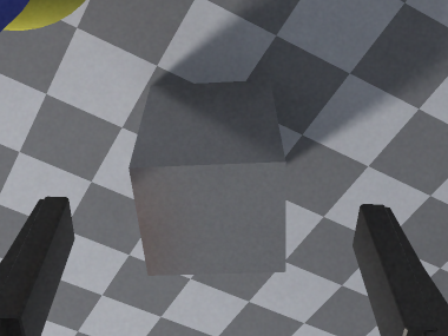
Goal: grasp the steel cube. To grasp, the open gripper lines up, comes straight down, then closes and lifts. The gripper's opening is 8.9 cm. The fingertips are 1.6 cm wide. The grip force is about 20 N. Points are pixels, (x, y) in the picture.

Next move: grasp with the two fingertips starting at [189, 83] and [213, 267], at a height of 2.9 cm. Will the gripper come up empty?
No.
